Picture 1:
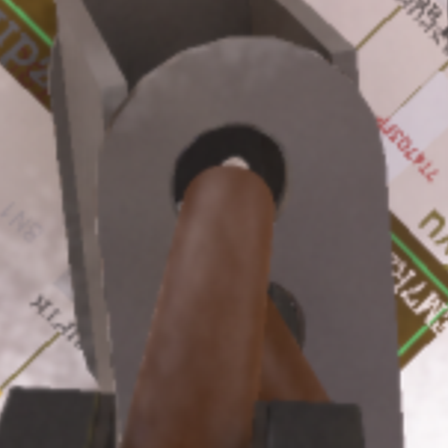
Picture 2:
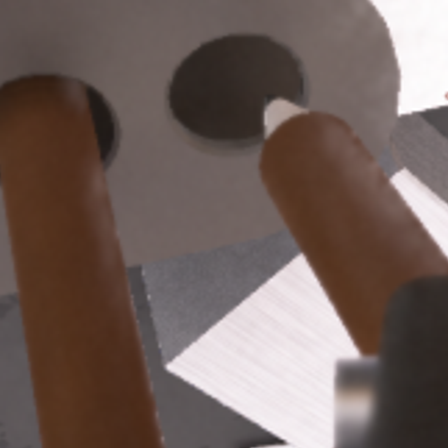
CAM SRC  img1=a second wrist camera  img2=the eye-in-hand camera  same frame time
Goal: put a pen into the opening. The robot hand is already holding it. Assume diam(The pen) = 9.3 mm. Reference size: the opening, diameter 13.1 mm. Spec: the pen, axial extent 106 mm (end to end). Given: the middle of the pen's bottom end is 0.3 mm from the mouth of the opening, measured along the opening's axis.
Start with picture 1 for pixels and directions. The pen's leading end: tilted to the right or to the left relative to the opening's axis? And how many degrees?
Right, 15°
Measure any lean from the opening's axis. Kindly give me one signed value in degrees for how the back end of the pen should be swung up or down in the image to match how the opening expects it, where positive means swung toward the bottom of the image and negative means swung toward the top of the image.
+2°
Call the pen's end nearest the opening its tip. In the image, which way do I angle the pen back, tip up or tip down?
Tip up
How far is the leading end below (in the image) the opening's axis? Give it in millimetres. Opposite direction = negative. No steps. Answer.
-3.0
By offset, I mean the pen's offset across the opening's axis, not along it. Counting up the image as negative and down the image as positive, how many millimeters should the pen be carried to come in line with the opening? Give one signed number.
+3.0 mm
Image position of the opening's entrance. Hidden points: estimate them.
(232, 183)
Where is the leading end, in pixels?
(236, 158)
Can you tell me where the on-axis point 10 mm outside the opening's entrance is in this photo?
(252, 215)
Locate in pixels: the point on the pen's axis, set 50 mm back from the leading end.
(205, 344)
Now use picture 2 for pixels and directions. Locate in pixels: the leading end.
(269, 98)
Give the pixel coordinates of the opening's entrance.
(237, 96)
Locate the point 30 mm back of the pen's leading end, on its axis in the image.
(349, 221)
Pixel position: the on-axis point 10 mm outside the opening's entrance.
(258, 160)
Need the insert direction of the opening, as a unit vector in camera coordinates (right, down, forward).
[-0.27, -0.73, 0.63]
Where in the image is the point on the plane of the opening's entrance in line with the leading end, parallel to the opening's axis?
(268, 97)
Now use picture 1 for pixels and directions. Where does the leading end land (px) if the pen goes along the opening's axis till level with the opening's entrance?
(236, 157)
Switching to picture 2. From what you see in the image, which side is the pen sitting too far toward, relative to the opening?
The right
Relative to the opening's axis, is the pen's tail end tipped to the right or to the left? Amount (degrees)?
Right, 5°
